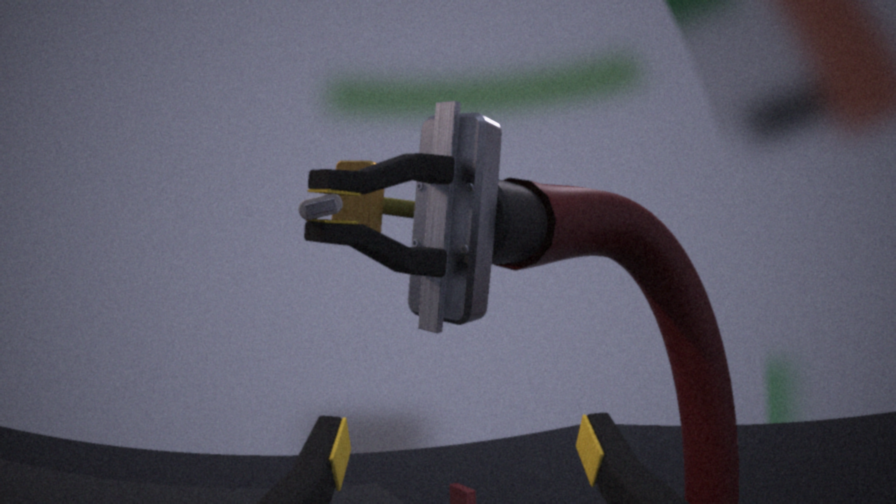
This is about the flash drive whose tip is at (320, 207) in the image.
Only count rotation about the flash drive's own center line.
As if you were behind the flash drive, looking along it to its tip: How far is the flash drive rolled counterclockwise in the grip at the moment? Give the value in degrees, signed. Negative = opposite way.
-17
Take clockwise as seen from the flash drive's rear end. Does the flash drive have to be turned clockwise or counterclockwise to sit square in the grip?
counterclockwise
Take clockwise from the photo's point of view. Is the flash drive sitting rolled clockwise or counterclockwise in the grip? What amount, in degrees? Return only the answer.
17° counterclockwise
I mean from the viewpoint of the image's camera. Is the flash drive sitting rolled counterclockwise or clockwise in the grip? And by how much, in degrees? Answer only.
17° counterclockwise
